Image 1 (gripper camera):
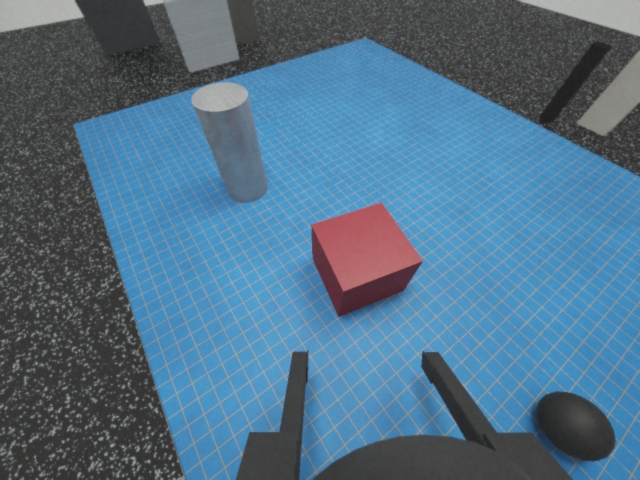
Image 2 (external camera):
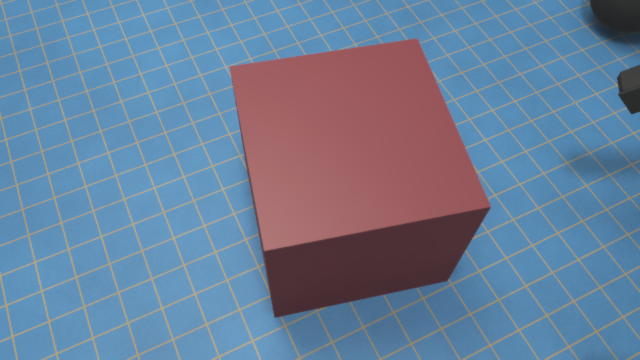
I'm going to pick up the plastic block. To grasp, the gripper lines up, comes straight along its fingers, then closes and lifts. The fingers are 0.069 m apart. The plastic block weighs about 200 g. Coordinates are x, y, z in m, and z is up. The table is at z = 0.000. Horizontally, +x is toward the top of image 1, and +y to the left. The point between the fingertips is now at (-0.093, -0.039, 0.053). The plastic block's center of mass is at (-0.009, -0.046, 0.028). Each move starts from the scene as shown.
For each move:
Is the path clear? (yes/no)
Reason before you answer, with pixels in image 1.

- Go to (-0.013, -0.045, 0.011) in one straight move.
Path of the gripper's tip: (365, 358) to (357, 272)
Height above the table: 0.053 m to 0.011 m
After 0.067 m, a finger hits the plastic block at (400, 282).
Answer: no

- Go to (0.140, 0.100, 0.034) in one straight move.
Path of the gripper's tip: (365, 358) to (223, 144)
Height above the table: 0.053 m to 0.034 m
After 0.054 m, a finger hits the plastic block at (368, 283).
Answer: no
